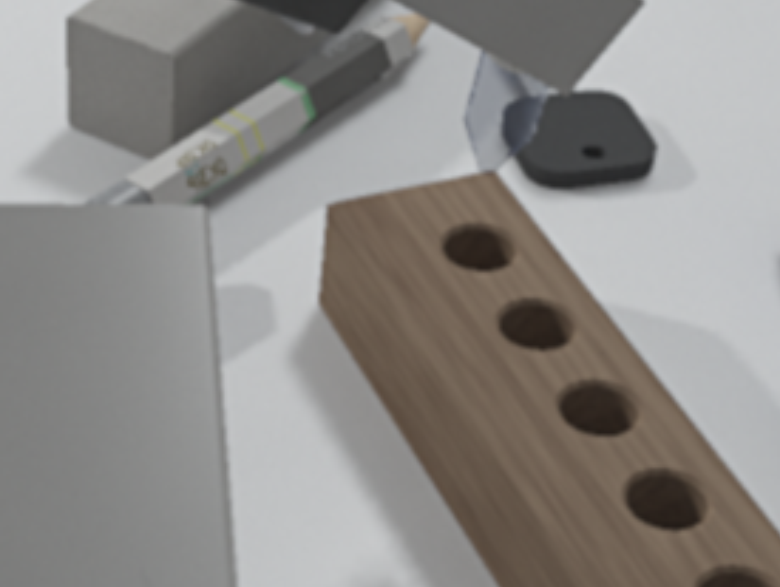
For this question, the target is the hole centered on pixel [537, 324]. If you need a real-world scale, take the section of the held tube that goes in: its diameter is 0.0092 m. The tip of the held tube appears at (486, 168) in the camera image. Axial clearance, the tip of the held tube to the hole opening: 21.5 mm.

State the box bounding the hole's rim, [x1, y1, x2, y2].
[499, 300, 575, 347]
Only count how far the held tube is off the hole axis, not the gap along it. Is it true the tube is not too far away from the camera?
No
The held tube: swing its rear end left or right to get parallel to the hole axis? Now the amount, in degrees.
Left, 6 degrees
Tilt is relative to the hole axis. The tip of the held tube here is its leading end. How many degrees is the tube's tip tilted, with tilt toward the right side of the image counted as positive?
-6°
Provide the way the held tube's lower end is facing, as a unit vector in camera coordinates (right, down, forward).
[-0.04, 0.54, 0.84]
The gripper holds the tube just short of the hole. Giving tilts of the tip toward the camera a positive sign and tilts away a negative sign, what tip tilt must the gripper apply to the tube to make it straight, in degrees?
+10°
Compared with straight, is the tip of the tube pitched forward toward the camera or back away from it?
The tip is pitched back away from the camera.
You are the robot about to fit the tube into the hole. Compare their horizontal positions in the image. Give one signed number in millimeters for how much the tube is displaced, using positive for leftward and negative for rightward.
+10.0 mm
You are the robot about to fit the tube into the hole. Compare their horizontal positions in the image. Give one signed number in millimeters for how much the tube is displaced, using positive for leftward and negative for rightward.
+10.0 mm
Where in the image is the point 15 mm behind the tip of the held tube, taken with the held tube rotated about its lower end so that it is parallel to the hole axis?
(501, 68)
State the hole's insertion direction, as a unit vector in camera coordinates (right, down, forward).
[0.01, 0.69, 0.73]
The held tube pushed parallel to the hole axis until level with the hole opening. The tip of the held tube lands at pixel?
(466, 298)
